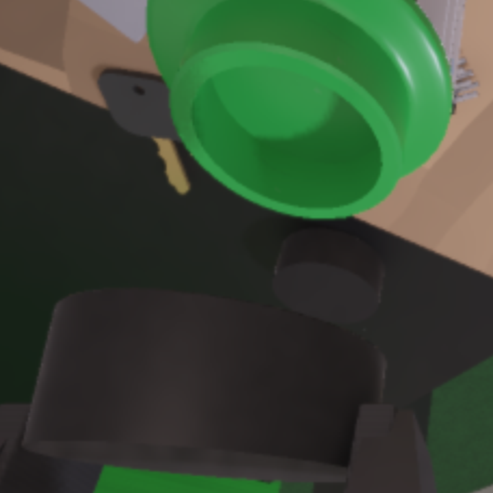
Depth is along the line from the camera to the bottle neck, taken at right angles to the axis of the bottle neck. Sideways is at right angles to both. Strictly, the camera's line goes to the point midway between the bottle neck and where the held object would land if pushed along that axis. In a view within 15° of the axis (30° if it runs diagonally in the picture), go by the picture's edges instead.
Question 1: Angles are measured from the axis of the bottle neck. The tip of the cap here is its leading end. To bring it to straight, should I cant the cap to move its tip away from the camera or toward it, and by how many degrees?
Tip away from the camera, 14°
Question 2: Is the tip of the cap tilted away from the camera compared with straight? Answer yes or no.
no
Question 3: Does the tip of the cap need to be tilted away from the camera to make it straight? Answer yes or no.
yes
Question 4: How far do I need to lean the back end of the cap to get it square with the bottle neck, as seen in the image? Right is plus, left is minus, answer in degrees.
-5°
